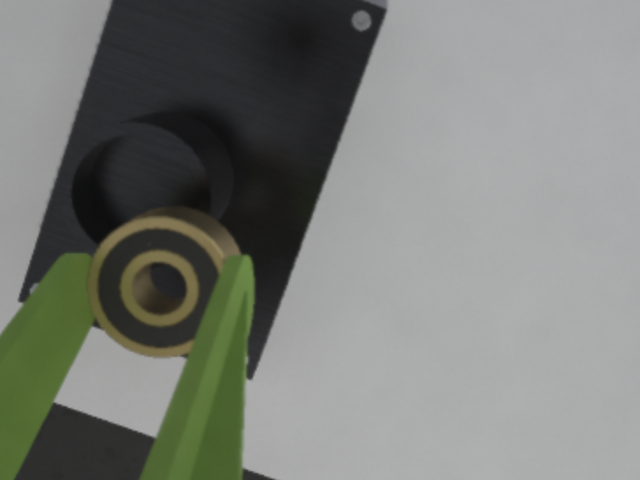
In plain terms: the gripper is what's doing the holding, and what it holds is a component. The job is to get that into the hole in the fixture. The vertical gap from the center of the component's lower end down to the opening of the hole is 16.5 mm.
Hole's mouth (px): [135, 197]
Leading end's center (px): [175, 273]
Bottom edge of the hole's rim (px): [138, 258]
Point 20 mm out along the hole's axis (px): [103, 216]
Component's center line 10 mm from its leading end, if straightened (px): [162, 287]
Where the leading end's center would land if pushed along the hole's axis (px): [195, 252]

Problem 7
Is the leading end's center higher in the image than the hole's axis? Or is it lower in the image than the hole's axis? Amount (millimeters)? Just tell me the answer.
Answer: 14 mm lower

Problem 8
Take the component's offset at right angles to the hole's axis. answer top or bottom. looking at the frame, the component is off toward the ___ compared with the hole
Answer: bottom

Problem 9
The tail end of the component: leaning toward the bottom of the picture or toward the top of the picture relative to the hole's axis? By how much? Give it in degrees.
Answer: 1° up

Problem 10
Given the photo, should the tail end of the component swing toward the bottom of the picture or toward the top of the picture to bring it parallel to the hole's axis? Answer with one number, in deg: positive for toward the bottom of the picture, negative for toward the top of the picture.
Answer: 1
